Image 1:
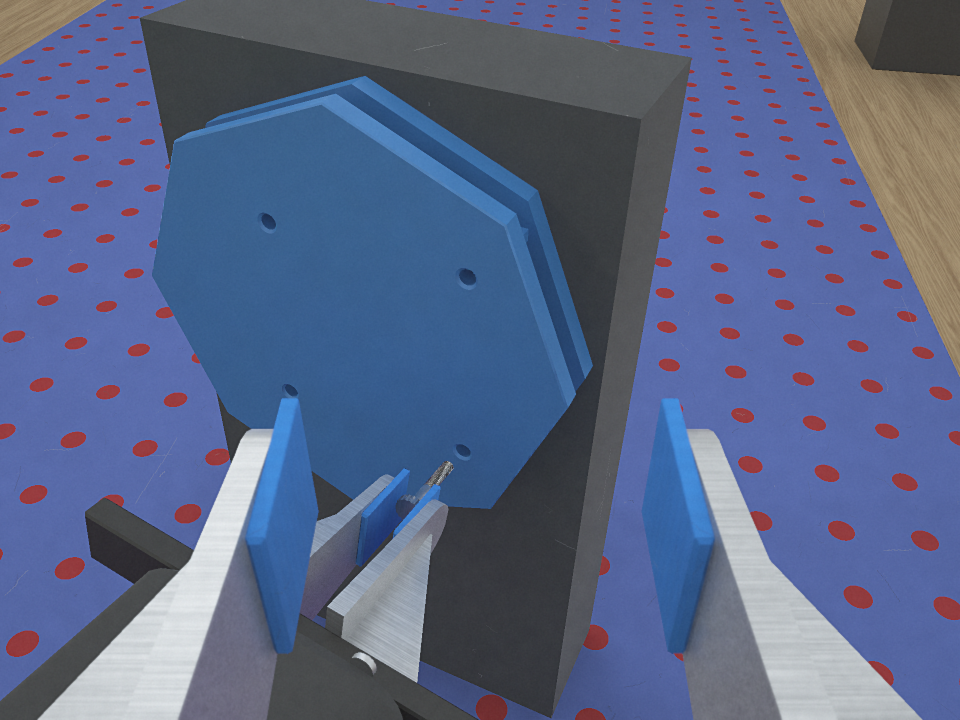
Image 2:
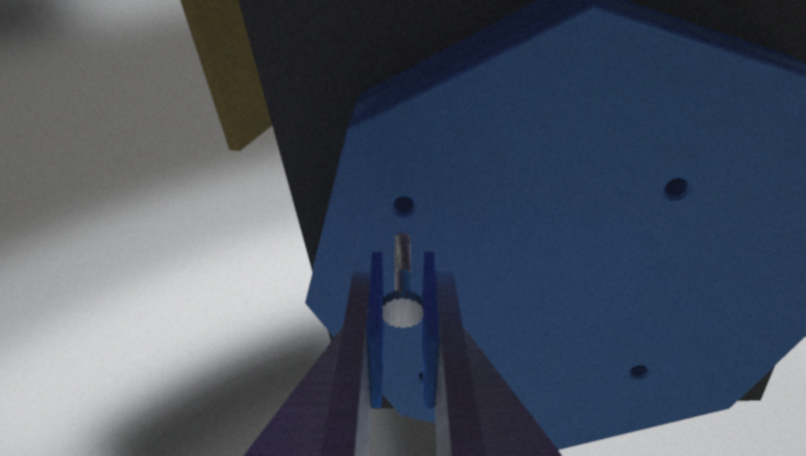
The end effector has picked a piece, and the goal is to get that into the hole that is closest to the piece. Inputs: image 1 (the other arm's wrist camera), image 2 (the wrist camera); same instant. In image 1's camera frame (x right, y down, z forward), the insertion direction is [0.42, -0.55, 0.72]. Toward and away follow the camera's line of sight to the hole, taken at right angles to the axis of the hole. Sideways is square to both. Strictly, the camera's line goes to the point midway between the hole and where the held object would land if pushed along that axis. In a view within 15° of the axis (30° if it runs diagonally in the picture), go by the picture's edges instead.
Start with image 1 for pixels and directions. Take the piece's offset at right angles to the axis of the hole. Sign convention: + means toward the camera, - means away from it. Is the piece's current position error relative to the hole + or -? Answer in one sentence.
The error is +.
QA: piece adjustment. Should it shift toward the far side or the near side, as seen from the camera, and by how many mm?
Far side, 2 mm
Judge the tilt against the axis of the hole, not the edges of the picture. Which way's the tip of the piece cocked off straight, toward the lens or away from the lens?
Away
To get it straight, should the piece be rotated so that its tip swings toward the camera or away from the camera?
Toward the camera
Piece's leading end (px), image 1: [448, 465]
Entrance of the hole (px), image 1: [462, 452]
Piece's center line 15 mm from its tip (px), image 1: [417, 501]
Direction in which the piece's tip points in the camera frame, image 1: [0.46, -0.47, 0.75]
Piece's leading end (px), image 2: [402, 237]
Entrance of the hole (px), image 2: [403, 206]
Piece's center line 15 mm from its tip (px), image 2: [402, 295]
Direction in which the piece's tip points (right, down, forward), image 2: [0.00, -0.63, 0.77]
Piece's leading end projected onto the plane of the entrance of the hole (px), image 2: [404, 215]
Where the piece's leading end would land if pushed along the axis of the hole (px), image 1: [462, 445]
